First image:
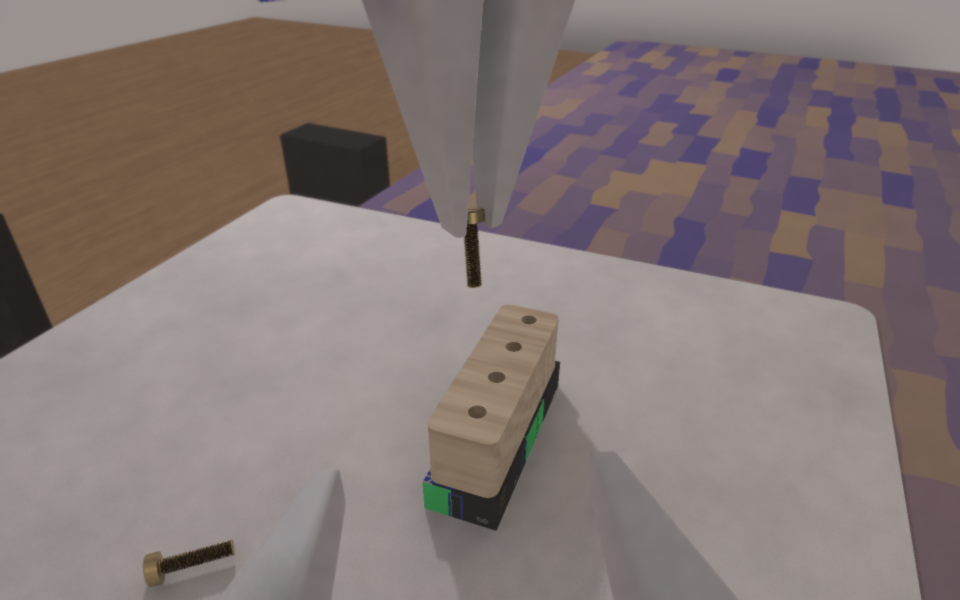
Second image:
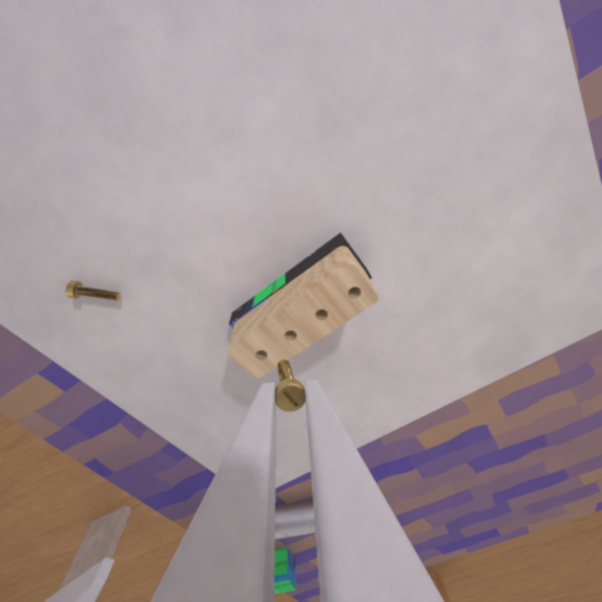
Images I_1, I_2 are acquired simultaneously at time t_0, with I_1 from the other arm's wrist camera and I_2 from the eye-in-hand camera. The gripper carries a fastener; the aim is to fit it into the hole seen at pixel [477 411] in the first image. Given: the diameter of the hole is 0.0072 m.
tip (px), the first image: x=474, y=286
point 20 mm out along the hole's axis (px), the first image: x=477, y=371
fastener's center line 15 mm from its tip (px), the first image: x=471, y=247
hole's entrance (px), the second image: x=261, y=355
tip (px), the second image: x=283, y=365
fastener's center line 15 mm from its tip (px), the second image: x=286, y=380
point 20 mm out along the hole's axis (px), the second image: x=259, y=378
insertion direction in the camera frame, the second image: [-0.05, -0.48, 0.88]
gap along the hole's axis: 39 mm
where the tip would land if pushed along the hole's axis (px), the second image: x=283, y=319
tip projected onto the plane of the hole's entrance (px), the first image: x=475, y=365

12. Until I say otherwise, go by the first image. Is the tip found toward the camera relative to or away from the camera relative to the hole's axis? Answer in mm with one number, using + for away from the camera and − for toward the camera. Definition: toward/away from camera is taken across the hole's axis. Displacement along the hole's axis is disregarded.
28

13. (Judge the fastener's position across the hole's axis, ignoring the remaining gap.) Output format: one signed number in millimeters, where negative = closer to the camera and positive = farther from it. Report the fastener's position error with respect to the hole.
28

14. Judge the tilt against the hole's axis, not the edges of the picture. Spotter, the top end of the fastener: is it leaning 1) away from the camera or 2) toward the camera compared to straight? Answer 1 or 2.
1

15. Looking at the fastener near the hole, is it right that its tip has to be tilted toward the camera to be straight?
No

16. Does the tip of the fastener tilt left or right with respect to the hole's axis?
right

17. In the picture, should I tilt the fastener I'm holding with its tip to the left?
Yes

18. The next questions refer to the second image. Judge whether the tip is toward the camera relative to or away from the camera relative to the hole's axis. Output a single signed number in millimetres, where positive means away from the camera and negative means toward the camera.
-25
